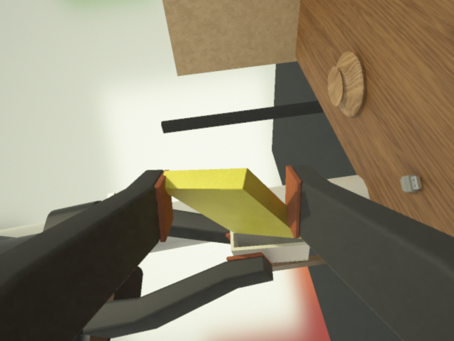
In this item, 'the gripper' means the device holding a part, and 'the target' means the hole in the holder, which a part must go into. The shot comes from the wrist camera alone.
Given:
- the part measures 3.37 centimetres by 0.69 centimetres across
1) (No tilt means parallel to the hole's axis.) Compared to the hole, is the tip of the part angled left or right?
Right.
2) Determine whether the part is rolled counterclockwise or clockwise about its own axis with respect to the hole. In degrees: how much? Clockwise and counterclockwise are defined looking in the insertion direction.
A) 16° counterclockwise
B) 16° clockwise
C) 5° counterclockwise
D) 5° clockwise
B
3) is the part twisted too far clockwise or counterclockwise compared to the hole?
clockwise
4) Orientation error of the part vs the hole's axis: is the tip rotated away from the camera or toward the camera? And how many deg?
0°
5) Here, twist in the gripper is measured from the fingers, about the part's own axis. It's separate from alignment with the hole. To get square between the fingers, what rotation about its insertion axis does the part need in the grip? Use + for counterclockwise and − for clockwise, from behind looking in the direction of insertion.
16°
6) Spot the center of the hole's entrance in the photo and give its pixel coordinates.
(268, 237)
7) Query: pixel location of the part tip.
(267, 228)
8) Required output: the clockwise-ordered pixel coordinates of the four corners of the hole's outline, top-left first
(233, 233), (303, 226), (306, 241), (233, 247)
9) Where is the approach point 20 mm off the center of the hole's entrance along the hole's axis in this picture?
(265, 220)
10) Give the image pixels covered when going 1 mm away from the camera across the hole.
2.0
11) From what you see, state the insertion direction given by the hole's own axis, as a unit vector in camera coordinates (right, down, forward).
[0.17, 0.52, 0.84]
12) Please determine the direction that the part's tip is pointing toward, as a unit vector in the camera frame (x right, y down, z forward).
[0.50, 0.43, 0.76]
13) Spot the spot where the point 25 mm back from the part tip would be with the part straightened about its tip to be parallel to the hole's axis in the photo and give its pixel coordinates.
(263, 203)
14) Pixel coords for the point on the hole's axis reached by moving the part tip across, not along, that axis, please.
(267, 228)
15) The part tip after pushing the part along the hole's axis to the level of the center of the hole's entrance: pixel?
(269, 237)
